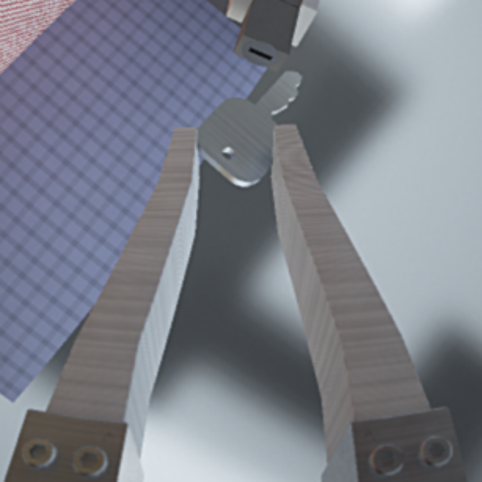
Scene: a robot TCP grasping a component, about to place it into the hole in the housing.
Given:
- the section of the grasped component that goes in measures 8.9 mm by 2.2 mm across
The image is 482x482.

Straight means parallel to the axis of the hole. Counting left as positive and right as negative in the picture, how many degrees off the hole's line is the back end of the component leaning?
21°
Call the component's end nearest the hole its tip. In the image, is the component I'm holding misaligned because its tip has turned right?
Yes
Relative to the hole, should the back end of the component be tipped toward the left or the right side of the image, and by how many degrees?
Toward the right side, 21 degrees
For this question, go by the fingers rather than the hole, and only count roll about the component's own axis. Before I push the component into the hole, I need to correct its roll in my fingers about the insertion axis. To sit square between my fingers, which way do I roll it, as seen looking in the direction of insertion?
Counterclockwise
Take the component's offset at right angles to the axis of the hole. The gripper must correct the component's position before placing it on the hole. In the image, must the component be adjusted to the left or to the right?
To the left
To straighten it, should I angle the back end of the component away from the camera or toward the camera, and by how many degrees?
Away from the camera, 6 degrees
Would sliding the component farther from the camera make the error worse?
No
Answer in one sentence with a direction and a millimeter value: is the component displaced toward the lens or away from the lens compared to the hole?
It is displaced 3.4 mm toward the lens.
